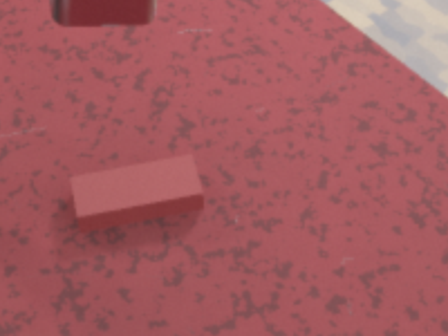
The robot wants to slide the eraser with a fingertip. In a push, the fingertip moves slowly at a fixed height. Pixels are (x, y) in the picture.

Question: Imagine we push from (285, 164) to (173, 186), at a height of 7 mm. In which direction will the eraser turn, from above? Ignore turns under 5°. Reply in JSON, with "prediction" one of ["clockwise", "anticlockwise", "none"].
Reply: {"prediction": "none"}
